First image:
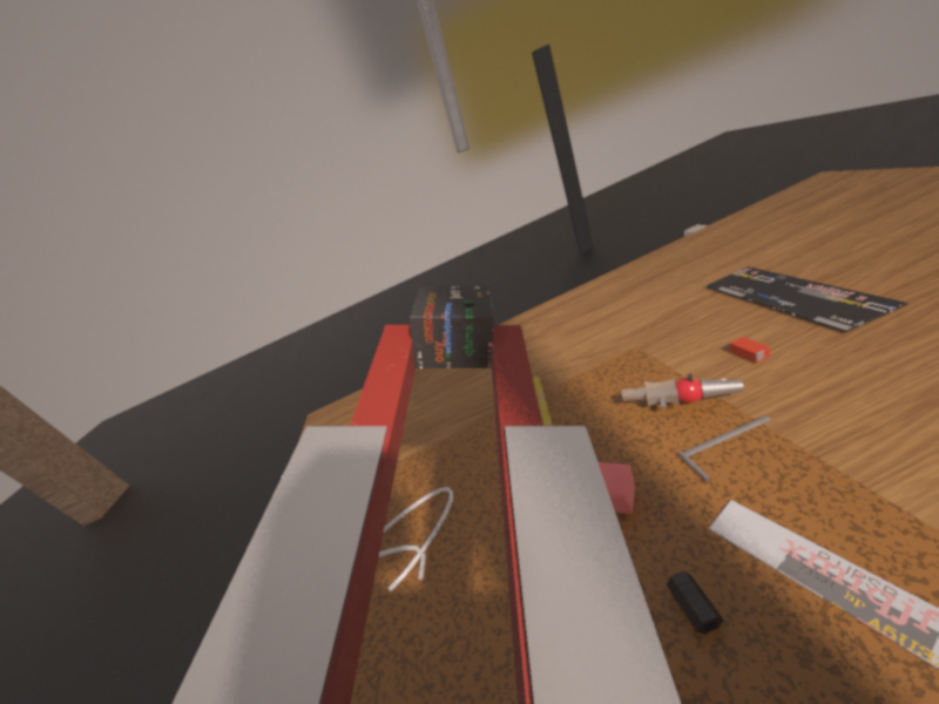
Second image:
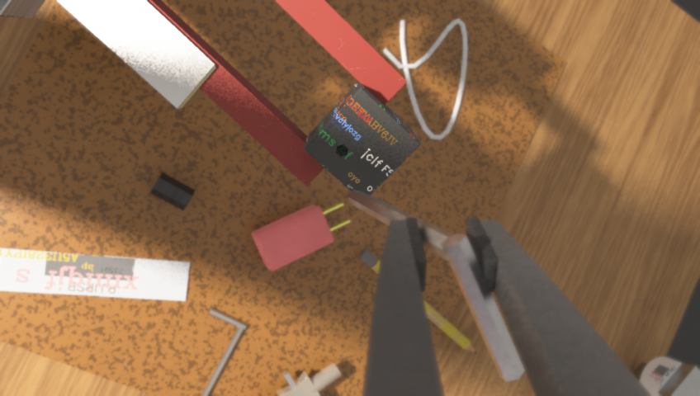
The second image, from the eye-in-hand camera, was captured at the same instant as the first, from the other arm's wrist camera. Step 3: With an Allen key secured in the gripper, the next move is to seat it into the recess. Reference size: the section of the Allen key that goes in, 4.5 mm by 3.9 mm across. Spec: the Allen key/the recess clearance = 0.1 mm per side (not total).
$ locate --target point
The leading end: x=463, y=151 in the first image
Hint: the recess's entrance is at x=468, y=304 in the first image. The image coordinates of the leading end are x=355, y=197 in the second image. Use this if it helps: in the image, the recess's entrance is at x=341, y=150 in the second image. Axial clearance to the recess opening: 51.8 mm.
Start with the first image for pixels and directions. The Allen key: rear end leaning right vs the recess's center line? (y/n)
No
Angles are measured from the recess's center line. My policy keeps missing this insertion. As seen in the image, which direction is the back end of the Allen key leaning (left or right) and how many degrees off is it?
Left, 15.9 degrees
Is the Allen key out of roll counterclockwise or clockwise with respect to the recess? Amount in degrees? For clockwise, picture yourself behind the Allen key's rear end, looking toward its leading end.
Clockwise, 22.4°
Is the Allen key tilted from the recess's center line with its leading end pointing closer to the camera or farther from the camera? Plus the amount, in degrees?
Closer, 2.7°
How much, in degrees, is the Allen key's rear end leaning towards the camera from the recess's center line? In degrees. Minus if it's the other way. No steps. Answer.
-2.7
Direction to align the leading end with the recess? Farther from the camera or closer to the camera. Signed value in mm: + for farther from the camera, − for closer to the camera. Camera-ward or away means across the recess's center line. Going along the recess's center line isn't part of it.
-3.5
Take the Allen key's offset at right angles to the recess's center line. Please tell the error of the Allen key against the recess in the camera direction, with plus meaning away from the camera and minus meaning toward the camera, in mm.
+3.5 mm
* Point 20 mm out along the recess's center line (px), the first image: x=468, y=253
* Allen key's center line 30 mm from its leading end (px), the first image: x=433, y=31
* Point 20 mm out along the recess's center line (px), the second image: x=342, y=164
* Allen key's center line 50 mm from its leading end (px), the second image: x=416, y=229
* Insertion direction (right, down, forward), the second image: [-0.01, -0.30, 0.95]
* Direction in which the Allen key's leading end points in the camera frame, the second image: [-0.23, -0.13, 0.96]
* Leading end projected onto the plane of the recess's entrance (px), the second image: x=352, y=153
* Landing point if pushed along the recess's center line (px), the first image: x=464, y=301
